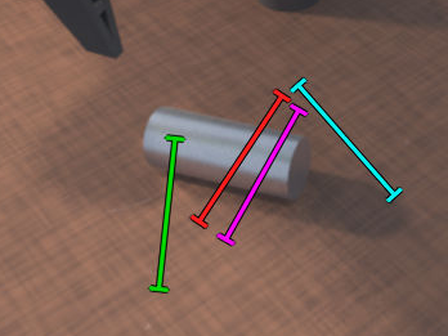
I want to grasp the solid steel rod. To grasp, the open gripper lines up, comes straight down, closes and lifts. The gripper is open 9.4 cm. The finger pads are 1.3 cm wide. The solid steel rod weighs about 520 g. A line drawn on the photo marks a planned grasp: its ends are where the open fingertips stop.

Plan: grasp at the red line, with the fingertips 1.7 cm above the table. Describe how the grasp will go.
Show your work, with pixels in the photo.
Open fingertips: (199, 221) and (282, 95)
Way in: clear.
The fingers overlap it by 1.6 cm from their tips.
Width at the pads: 3.3 cm
Once gripped, the pads press on it about 5° from head-on.
Weight: about 520 g
Center of mass: (229, 152), 0.8 cm horizontally from the middle of where it's gripped
The pads can hold that.
Answer: It's held firmly, and lifts cleanly.
